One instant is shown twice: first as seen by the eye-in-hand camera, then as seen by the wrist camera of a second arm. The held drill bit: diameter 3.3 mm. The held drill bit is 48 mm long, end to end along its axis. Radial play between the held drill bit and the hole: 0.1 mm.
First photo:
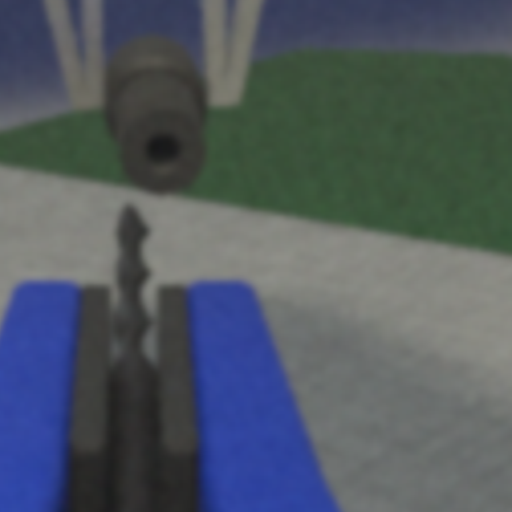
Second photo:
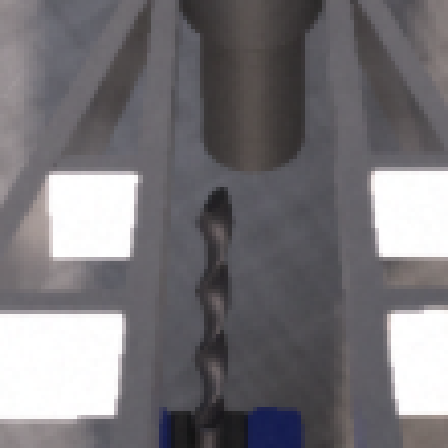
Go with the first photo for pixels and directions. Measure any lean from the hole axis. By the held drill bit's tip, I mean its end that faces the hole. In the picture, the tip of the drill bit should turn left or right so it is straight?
left
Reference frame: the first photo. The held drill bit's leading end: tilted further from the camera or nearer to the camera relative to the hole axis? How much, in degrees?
Nearer, 1°
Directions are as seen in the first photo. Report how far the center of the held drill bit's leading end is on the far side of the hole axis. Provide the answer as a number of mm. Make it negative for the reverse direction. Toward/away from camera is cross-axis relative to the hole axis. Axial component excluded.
2.3
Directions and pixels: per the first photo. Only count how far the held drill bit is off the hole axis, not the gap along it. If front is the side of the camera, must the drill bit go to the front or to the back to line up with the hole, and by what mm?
To the front, 2.3 mm.
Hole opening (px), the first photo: x=163, y=152
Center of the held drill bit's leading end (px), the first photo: x=134, y=218
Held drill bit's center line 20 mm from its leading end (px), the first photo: x=134, y=325
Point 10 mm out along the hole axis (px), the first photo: x=169, y=189
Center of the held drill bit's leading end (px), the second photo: x=216, y=198
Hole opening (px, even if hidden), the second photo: x=253, y=134
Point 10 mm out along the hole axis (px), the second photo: x=254, y=224
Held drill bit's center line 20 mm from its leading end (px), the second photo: x=211, y=363
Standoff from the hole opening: 9.7 mm
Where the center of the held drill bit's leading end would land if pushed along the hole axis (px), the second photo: x=214, y=112
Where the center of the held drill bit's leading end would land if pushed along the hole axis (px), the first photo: x=130, y=180
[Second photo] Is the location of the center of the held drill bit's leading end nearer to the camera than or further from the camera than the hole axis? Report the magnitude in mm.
Further, 2.8 mm
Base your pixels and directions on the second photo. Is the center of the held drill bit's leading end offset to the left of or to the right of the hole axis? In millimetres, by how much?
Left, 3.4 mm
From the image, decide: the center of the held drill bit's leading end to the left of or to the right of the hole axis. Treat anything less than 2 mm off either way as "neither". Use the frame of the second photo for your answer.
Left
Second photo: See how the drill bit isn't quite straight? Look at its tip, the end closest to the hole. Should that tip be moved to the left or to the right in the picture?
Left
